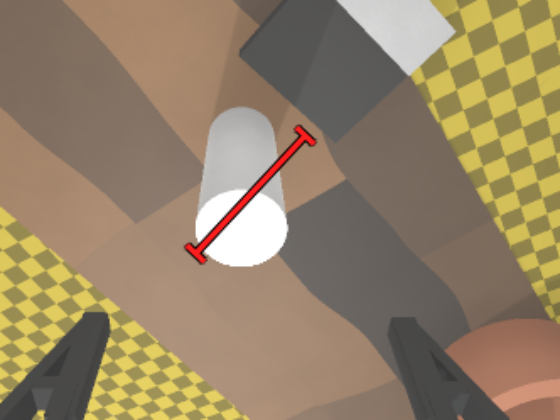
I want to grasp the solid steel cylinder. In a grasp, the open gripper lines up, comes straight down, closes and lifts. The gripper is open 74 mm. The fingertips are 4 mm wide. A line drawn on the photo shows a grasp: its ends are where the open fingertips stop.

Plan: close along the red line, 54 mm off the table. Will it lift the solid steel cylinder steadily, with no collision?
Yes.
